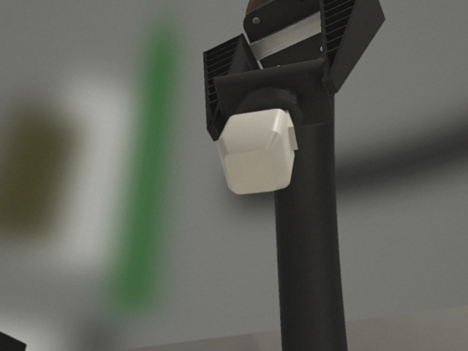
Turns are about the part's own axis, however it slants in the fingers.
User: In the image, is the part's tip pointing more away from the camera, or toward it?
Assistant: Toward
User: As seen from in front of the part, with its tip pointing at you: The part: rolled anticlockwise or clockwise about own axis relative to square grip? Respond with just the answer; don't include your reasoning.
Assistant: Clockwise
